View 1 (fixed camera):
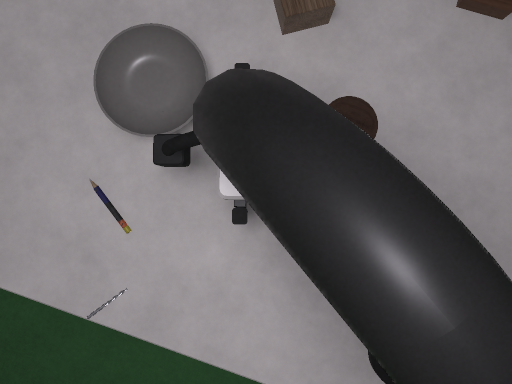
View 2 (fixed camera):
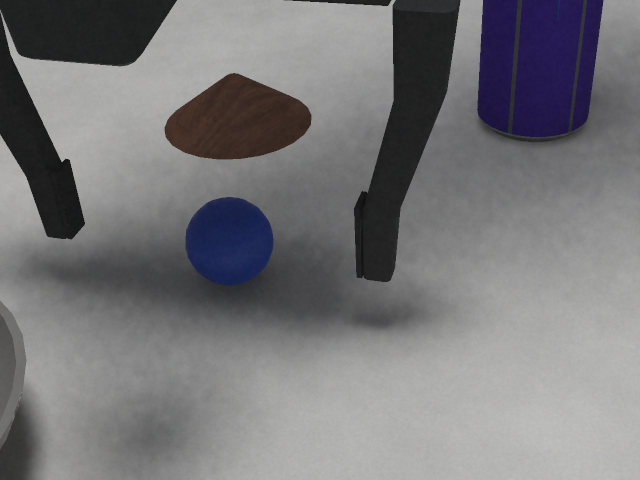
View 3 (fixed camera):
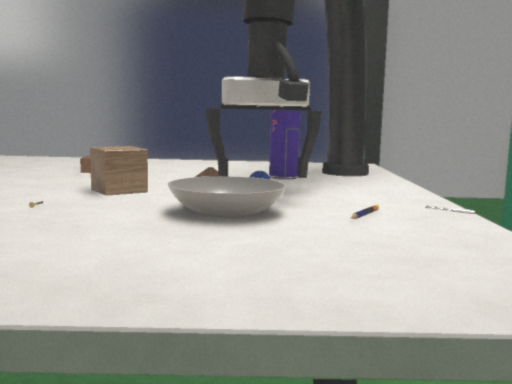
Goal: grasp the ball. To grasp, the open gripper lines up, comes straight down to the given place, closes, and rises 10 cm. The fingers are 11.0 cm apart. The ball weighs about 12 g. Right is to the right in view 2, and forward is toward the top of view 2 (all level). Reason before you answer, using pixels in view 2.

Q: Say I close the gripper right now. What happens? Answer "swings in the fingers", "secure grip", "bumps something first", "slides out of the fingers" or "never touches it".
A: Open fingertips: (79, 232) and (359, 269)
Their height above the table: 2.4 cm
Way in: clear.
The fingers overlap it by 0.6 cm from their tips.
They meet a corner or a slope.
That's too steep for friction to hold.
Answer: slides out of the fingers
